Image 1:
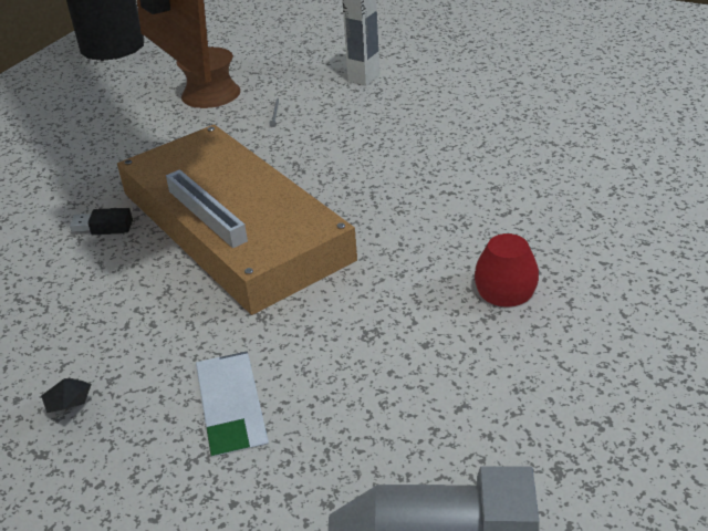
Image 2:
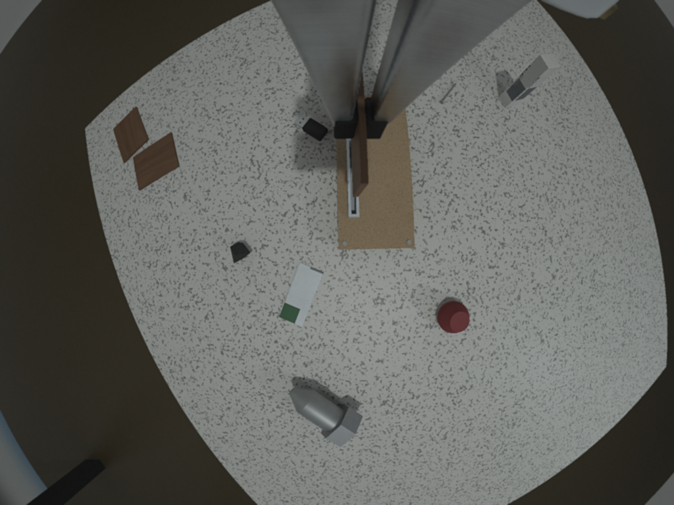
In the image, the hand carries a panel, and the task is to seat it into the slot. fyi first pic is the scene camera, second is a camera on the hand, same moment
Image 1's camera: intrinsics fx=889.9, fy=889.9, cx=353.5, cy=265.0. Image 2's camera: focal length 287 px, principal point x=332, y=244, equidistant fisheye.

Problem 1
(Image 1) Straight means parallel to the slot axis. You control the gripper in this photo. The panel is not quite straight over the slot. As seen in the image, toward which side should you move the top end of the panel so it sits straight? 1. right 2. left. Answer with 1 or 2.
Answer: 2
